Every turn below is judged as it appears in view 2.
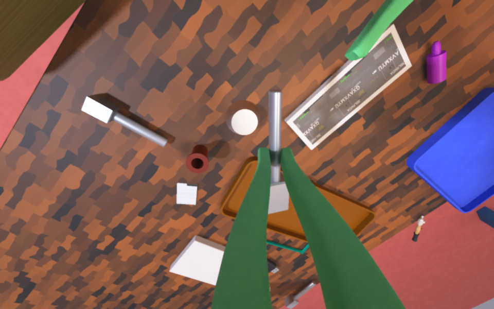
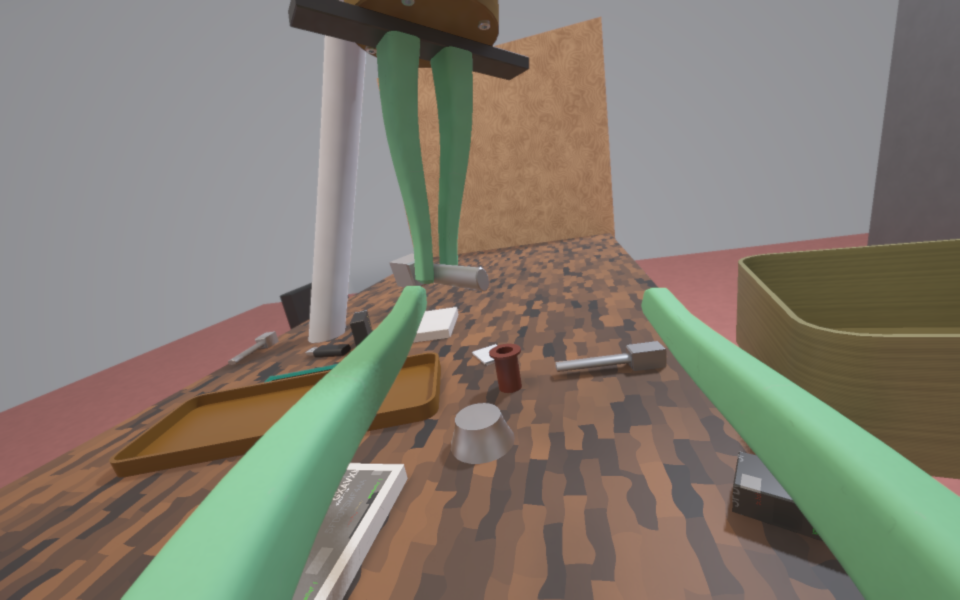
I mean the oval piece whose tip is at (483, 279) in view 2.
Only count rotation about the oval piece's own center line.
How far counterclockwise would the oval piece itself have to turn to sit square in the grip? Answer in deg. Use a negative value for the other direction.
-17
